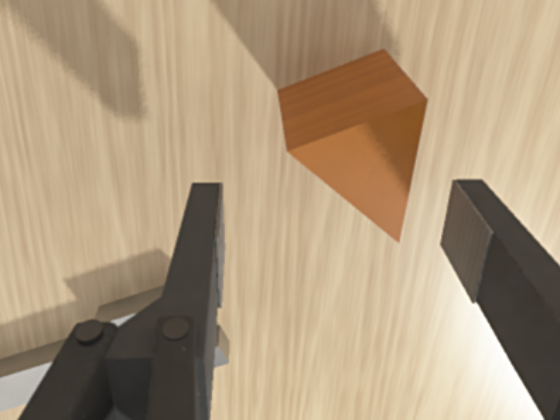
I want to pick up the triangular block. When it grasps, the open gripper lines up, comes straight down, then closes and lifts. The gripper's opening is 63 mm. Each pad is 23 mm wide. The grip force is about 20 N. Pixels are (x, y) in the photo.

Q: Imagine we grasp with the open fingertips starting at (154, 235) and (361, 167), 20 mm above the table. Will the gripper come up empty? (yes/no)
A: yes
